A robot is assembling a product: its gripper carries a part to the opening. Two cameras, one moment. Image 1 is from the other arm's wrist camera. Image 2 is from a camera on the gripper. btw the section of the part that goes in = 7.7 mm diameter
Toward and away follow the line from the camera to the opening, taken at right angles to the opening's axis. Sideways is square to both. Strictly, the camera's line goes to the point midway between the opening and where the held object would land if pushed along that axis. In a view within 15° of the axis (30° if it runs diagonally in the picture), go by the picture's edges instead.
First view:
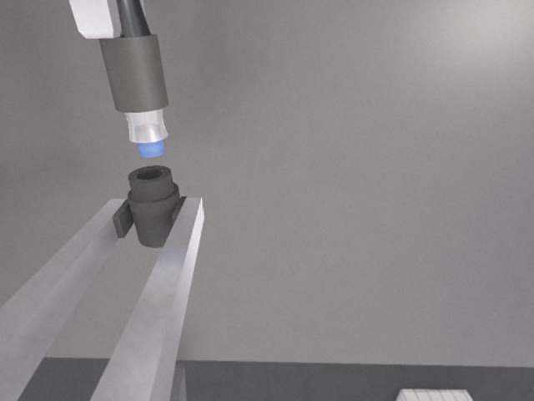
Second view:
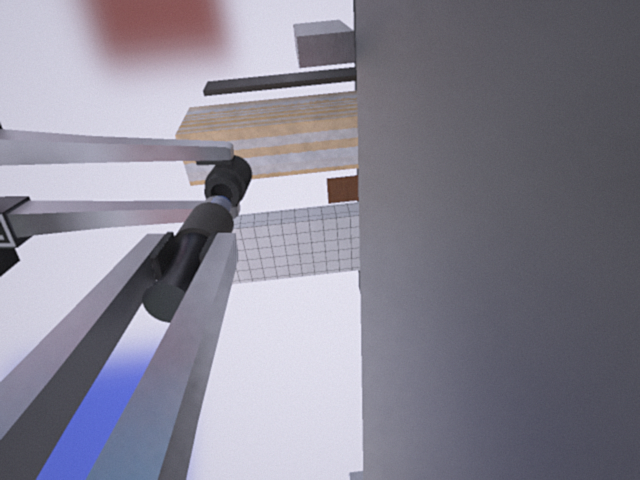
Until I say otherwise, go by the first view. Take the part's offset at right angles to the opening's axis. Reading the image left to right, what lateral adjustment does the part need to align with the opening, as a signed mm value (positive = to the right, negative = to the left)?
-2.0 mm
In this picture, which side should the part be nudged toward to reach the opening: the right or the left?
It should be nudged toward the left.
